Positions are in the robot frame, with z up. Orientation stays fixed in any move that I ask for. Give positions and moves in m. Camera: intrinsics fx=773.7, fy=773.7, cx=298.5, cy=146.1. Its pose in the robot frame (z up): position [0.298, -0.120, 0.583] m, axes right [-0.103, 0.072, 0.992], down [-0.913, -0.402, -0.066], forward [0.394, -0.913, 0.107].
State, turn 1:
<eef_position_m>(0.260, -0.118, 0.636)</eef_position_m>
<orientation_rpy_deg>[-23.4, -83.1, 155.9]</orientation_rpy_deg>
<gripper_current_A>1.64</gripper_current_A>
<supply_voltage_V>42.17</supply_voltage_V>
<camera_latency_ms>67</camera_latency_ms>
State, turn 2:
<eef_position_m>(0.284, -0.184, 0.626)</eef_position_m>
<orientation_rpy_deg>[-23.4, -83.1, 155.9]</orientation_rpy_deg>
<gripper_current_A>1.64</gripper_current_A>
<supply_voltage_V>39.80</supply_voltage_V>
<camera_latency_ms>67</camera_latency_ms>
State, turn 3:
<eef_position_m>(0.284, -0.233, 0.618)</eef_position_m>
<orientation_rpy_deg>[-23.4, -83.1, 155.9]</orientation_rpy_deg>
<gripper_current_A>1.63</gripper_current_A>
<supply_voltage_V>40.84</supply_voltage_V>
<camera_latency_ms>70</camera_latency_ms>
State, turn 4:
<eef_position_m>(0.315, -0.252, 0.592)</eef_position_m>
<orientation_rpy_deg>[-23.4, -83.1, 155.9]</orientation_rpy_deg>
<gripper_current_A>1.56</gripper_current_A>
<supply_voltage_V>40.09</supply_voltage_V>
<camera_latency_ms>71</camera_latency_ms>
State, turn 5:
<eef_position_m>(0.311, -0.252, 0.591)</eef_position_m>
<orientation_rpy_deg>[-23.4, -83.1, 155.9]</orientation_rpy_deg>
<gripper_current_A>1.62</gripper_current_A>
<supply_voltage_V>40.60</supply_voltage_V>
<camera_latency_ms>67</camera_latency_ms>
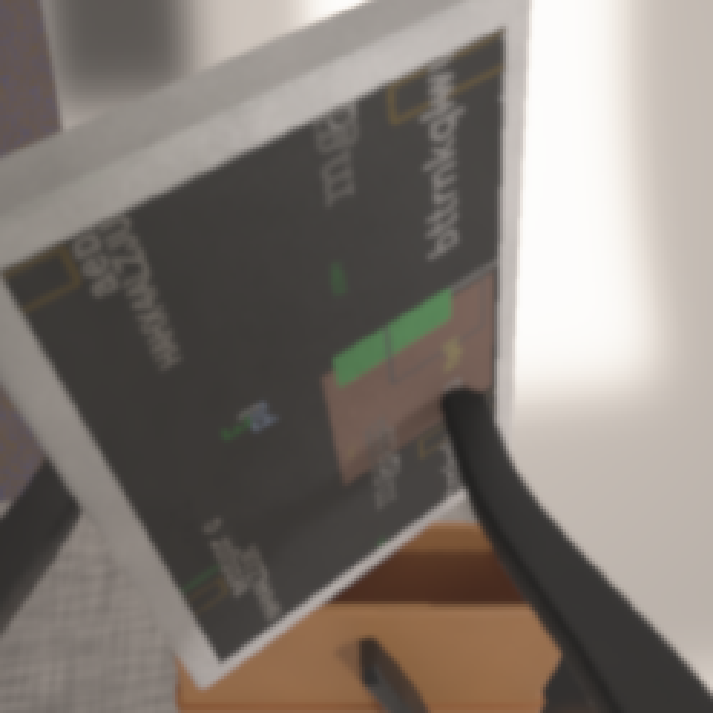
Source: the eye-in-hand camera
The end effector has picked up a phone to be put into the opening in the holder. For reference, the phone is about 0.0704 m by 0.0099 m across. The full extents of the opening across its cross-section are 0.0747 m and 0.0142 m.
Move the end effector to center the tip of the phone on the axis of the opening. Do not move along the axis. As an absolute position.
(0.311, -0.252, 0.595)
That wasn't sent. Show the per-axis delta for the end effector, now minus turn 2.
(0.027, -0.068, -0.035)
